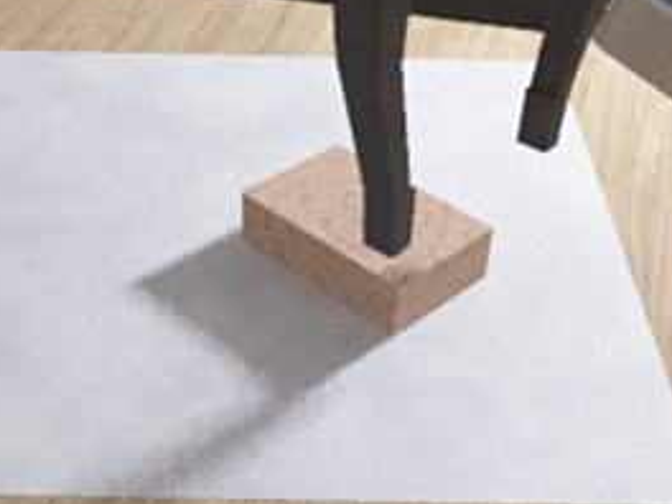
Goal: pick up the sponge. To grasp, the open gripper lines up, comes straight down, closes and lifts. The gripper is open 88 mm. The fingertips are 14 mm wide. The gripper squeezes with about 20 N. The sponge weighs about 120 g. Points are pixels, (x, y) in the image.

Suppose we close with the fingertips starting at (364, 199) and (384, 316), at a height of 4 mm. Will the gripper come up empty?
Yes
